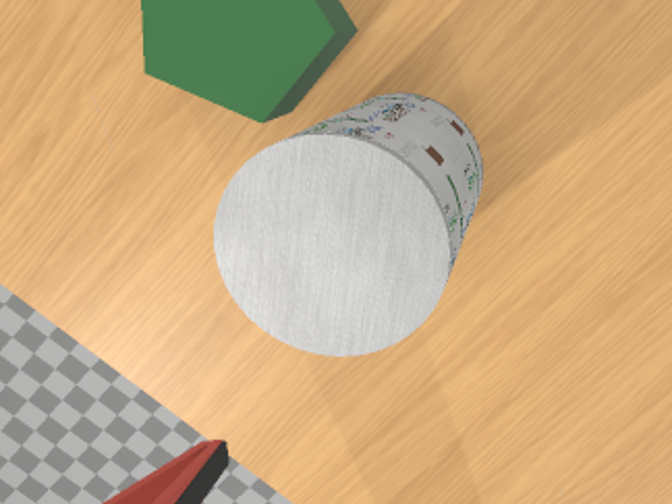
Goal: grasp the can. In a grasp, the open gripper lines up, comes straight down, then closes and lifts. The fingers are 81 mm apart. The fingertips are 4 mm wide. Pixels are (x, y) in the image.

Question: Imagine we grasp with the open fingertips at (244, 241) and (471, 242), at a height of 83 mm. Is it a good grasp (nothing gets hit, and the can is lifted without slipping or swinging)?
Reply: Yes.
